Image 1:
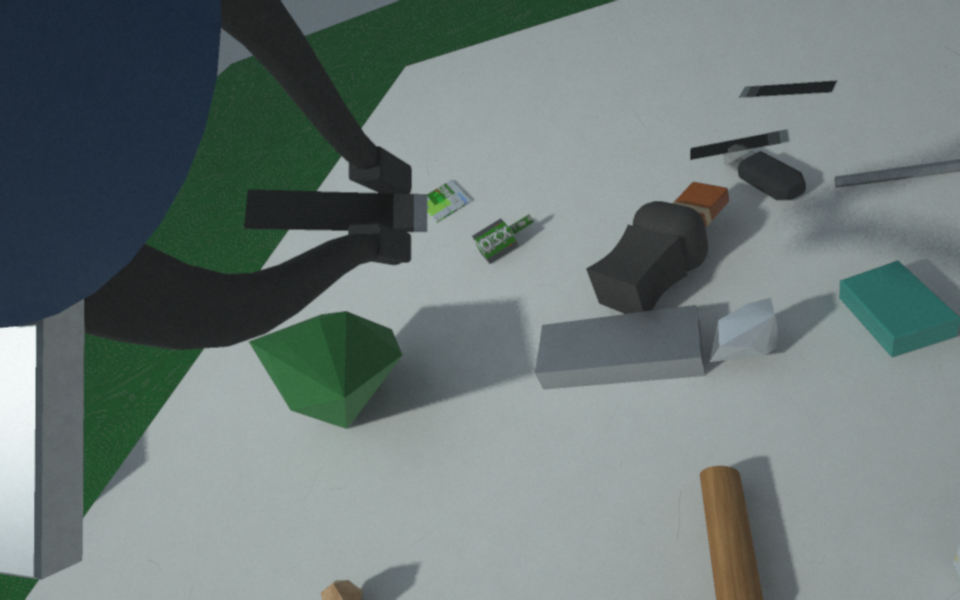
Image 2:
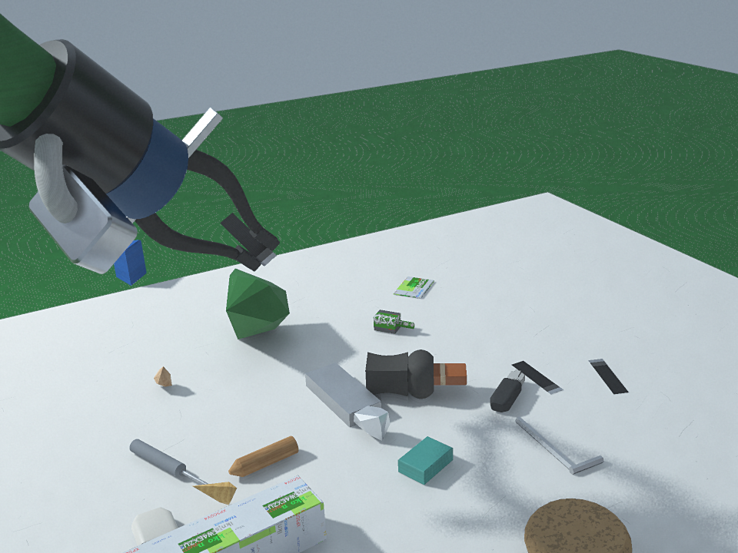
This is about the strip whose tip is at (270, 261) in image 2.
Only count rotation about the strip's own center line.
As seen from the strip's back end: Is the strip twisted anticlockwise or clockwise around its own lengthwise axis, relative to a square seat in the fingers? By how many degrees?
Anticlockwise, 18°
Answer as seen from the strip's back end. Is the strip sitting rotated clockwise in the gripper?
No
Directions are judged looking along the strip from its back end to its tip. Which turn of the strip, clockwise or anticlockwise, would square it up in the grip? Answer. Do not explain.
Clockwise
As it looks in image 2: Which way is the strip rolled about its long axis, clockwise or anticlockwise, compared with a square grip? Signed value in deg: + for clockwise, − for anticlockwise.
18
